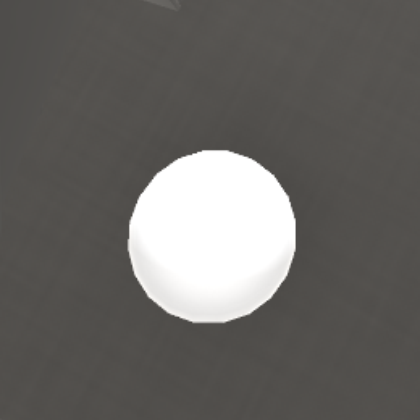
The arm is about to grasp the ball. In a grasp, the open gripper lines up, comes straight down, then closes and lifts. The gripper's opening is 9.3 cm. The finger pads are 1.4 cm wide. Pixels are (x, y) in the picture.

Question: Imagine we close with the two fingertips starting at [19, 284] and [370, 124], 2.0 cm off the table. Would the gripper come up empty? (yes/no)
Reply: no
